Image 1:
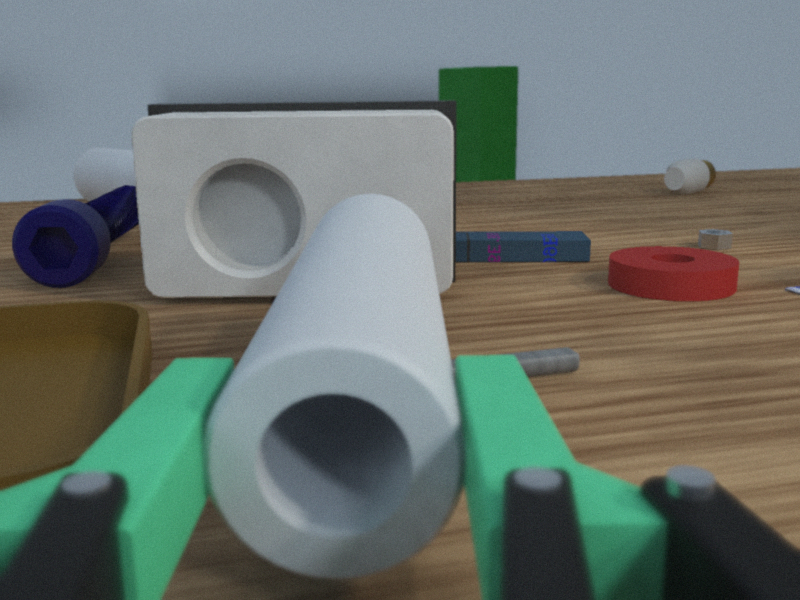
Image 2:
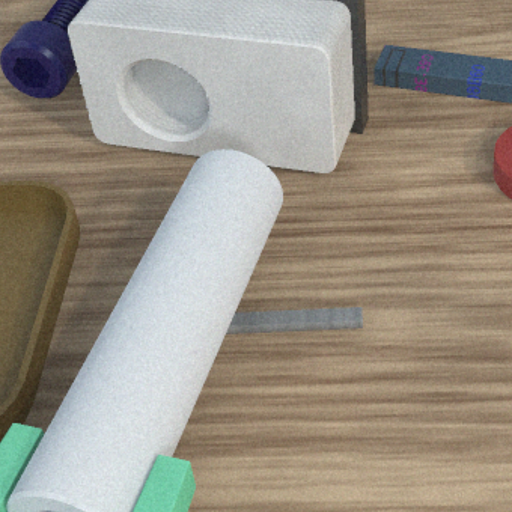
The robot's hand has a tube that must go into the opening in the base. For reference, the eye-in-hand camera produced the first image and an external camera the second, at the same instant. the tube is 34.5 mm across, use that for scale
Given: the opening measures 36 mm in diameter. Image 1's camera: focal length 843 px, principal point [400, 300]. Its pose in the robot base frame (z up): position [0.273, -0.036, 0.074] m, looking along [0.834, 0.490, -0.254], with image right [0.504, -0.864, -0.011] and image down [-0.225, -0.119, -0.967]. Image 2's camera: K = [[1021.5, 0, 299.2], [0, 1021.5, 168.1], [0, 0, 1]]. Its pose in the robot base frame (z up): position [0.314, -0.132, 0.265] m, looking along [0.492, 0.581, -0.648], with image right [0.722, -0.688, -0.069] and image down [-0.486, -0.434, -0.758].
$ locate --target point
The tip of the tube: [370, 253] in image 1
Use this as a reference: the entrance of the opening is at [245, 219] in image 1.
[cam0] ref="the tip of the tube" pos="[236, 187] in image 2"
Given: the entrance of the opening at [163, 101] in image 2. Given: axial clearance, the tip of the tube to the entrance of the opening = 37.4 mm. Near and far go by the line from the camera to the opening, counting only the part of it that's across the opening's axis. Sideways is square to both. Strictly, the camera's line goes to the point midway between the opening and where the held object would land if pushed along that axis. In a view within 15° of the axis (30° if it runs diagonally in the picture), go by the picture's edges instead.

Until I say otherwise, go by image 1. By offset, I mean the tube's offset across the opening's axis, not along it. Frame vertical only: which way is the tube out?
Toward the bottom
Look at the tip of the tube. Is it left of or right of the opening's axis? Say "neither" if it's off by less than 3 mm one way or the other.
right
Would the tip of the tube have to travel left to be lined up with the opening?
yes
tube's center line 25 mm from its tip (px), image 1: [367, 273]
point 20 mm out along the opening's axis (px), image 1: [234, 229]
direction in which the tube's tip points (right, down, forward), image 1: [0.00, -0.25, 0.97]
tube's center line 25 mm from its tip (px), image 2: [213, 235]
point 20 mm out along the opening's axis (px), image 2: [144, 133]
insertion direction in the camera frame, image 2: [0.28, -0.64, 0.72]
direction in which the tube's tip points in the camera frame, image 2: [0.28, -0.64, 0.72]
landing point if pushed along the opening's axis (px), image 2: [268, 123]
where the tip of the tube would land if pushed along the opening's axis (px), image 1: [374, 230]
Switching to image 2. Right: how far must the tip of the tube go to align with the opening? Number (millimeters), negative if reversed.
-39.1
